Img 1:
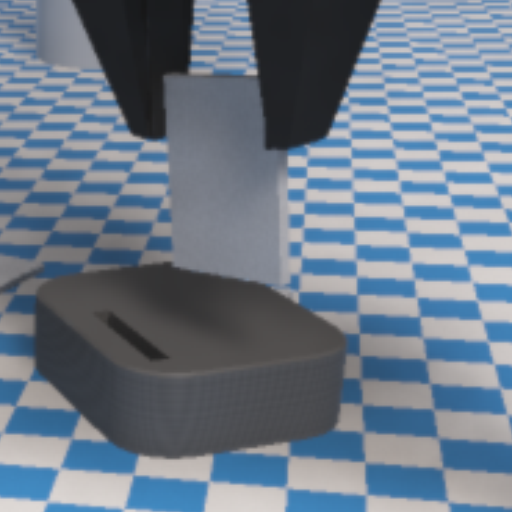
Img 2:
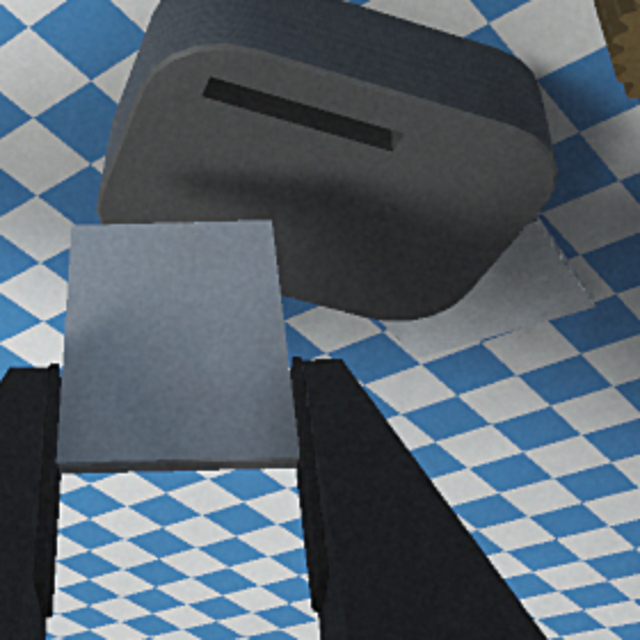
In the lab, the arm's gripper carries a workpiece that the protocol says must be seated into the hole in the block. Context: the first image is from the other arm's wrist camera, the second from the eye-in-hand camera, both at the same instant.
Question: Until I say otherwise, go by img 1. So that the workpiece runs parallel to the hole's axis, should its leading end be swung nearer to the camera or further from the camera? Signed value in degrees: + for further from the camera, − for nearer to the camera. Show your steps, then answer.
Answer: Leading end at (229, 275)
30 mm back along its center line: (222, 88)
If it were straight, that would be at (243, 89)
The difference has a component of 2.3 px further from the camera
At about 1.3 px/mm, that's 2.3 / 1.3 = 1.8 mm
Its rear end leans asin(1.8 / 30) = 3° that way, so its leading end points nearer to the camera
So: +3
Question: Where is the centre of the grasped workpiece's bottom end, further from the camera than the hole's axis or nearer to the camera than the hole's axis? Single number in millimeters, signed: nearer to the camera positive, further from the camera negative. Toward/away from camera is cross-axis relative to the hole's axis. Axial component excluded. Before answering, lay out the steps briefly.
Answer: Img 1: leading end at (229, 275), hole at (129, 334)
Img 2: leading end at (171, 227), hole at (303, 115)
Let g be the gap along the axis, d the offset away from img 1's camera, and s the offset to the right in img 1
s ≈ 16.1 mm
In img 1 it looks 10.0 mm out along the axis: 0.94 g + 0.35 d - 0.01 s = 10.0
In img 2 it looks -15.6 mm across the axis (right is positive): 0.66 d - 0.75 s = -15.6
Solving: g = 12.8 mm, d = -5.3 mm
So: +5.3
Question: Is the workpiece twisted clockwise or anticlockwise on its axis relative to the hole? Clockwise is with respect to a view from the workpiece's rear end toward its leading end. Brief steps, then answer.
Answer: Across its leading end, its midline runs from (178, 266) to (285, 285)
Matched to the hole, that would run from (196, 261) to (266, 290)
So it's rolled about 18° anticlockwise
So: anticlockwise
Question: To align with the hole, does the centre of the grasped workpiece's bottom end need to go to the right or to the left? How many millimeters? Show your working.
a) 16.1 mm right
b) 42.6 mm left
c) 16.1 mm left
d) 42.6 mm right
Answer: Leading end at (229, 275), hole at (129, 334)
Gap along the axis ≈ 12.9 mm
Pushed straight in, it lands at (224, 349)
Its miss has a component of 95.9 px to the right
Scale that way ≈ 5.94 px/mm
Offset = 95.9 / 5.94 = 16.1 mm
So: c
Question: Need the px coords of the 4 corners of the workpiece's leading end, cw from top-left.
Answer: (173, 267), (182, 265), (290, 284), (280, 287)
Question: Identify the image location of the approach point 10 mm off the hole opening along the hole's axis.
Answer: (131, 279)
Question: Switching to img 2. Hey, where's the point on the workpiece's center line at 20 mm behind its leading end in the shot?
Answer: (175, 365)
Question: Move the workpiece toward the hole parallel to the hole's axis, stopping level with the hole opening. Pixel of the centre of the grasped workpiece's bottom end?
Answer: (181, 152)
